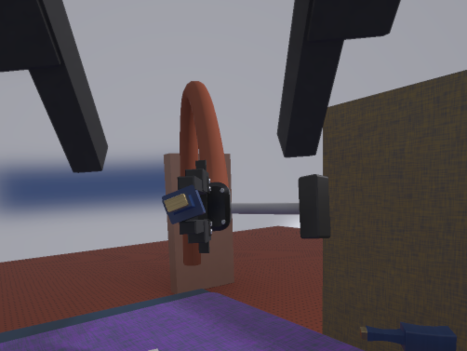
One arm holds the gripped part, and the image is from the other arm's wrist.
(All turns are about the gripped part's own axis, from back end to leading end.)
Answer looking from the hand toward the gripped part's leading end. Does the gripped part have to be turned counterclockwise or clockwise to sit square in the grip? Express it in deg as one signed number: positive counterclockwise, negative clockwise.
19
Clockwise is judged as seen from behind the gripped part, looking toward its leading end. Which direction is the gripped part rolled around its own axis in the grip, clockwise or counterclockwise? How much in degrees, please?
19° clockwise
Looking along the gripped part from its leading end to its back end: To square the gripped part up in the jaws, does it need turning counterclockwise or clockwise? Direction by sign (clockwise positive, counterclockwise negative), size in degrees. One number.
19
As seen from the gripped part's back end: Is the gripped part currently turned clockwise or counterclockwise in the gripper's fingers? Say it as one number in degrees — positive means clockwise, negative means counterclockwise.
19
